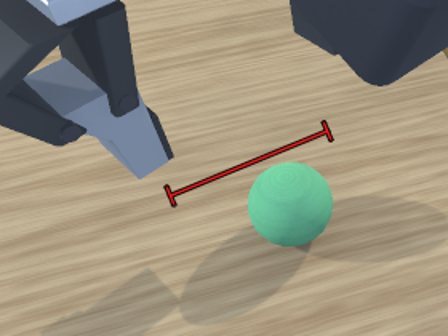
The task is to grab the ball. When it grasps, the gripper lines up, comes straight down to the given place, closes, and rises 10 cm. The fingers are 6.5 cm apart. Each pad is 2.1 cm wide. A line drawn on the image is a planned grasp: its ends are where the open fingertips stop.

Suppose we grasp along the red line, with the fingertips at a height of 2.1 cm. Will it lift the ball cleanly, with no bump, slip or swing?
No.
